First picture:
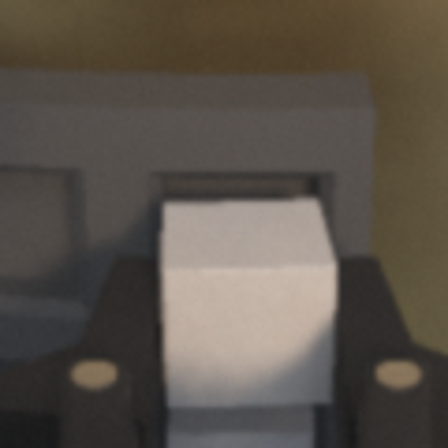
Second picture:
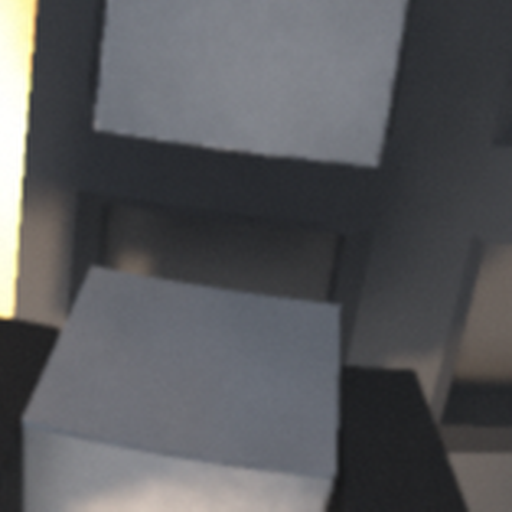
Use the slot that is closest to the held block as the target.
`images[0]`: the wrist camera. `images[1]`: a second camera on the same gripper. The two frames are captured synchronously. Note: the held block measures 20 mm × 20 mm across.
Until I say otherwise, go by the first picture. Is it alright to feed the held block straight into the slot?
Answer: No. Tilt the held block's back end 3° left and 4° away from the camera, pivoting on its leading end. Move the held block 1.0 mm away from the camera. Then slide it straight in.
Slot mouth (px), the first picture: (241, 251)
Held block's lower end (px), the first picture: (241, 266)
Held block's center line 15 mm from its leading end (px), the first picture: (247, 320)
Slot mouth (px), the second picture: (208, 330)
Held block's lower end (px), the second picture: (202, 376)
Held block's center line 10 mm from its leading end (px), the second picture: (184, 453)
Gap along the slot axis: 5.9 mm
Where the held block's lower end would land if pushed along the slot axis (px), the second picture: (207, 339)
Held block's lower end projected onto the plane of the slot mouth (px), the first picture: (241, 245)
